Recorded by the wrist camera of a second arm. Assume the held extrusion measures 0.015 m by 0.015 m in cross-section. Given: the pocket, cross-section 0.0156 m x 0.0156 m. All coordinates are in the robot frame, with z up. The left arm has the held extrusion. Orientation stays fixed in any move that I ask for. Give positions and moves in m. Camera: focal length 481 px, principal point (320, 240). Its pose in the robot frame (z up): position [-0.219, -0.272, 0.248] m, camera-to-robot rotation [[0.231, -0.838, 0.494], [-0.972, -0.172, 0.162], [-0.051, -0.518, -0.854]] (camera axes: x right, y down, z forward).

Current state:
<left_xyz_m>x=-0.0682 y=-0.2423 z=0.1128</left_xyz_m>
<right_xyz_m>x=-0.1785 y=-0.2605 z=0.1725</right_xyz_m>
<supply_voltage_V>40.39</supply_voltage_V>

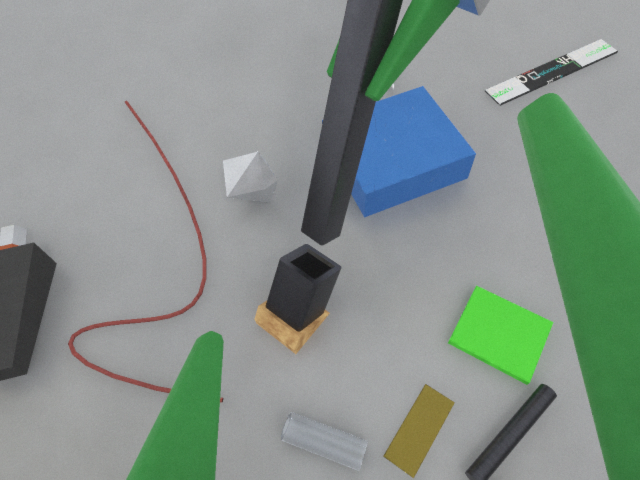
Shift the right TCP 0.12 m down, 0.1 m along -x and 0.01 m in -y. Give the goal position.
x=-0.2785 y=-0.2705 z=0.0525
